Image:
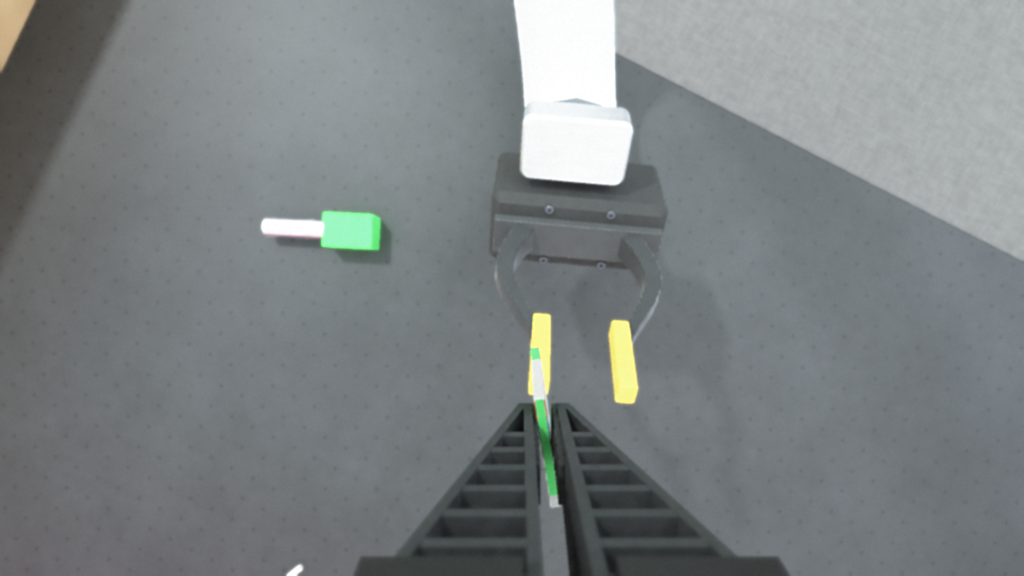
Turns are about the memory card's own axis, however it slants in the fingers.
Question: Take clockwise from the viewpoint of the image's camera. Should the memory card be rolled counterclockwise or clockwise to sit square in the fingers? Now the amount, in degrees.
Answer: Clockwise, 9 degrees
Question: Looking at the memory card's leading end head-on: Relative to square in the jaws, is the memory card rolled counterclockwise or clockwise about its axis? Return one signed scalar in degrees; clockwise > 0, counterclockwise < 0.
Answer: 9
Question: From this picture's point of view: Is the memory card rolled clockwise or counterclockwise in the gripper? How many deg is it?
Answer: Counterclockwise, 9 degrees
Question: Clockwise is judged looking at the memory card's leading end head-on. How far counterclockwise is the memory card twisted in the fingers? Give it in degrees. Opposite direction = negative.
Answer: -9
